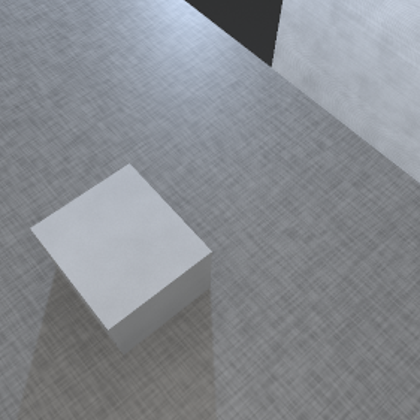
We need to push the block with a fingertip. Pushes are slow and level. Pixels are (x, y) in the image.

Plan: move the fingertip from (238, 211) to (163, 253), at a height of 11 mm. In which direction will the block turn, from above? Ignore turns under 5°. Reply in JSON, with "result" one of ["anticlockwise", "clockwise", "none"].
{"result": "none"}
